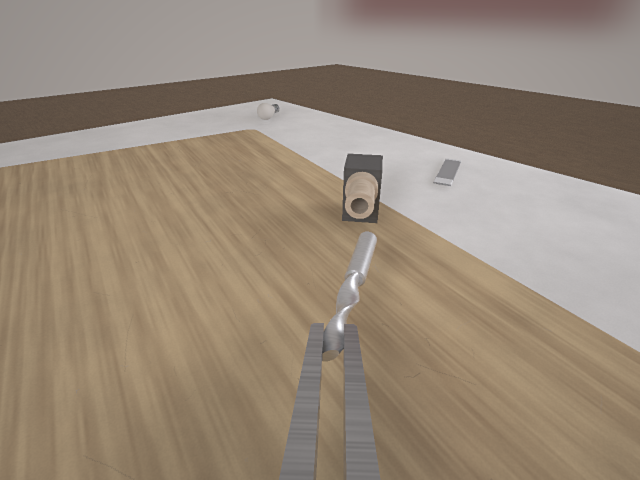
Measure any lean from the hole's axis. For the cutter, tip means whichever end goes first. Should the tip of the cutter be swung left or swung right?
It should be swung left.

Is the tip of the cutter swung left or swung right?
It's swung right.

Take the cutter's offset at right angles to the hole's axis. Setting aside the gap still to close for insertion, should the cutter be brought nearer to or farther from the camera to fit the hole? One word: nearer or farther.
nearer

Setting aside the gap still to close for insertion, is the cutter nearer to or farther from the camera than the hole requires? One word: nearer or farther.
farther

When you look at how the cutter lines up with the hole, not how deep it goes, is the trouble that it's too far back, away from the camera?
Yes

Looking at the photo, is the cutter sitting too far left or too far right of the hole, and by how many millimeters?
Too far right, 7.0 mm
